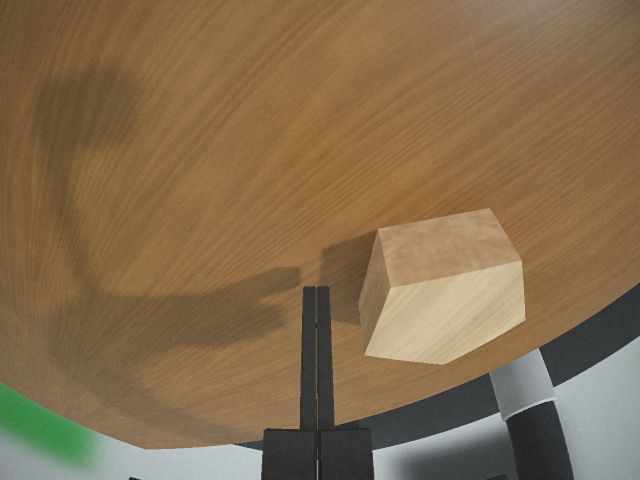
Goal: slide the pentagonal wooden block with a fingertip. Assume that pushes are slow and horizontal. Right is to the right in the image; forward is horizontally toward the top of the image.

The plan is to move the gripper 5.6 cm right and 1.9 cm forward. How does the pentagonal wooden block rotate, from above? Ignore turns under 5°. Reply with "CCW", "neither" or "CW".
CW

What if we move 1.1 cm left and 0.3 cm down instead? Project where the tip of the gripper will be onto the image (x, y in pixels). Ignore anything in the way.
(290, 289)

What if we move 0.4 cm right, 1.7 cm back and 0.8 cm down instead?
(324, 301)
